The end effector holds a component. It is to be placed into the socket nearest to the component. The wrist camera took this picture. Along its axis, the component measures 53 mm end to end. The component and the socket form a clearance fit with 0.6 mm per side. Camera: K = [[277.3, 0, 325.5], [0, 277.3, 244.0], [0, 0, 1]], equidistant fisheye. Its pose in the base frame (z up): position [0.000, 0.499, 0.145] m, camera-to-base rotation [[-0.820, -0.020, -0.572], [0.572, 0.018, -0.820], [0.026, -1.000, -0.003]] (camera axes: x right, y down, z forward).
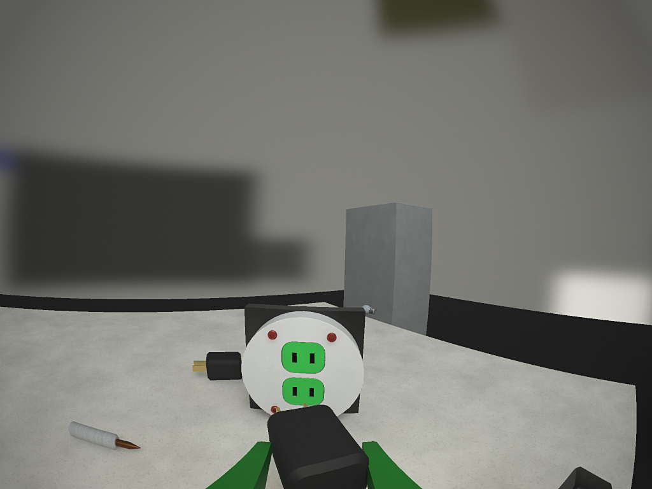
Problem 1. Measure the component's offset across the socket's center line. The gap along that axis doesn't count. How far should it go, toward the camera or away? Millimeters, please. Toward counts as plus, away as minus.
-5 mm

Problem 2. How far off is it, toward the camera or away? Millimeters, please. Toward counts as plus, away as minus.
+5 mm

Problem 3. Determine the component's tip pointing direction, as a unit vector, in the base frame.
[-0.26, -0.97, -0.01]
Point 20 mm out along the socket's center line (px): (301, 370)
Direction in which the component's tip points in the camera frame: [-0.34, 0.00, 0.94]
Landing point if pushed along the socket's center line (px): (303, 351)
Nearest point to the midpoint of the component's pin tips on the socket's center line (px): (291, 418)
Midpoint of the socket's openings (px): (303, 358)

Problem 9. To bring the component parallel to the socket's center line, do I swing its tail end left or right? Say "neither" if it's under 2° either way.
Left

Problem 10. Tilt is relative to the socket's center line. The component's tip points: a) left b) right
a

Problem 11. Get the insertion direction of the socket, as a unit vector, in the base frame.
[-0.57, -0.82, 0.00]

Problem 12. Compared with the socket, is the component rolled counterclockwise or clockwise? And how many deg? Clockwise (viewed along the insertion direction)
Counterclockwise, 2.4°

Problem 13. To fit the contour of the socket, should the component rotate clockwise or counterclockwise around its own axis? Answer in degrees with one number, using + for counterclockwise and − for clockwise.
-2.4
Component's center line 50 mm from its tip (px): (329, 484)

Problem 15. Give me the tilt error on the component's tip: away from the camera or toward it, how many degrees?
Away from the camera, 4.1°

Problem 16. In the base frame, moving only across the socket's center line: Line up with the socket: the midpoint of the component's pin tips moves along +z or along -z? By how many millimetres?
-z, 5 mm
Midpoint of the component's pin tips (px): (291, 410)
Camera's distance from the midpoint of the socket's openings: 20.6 cm
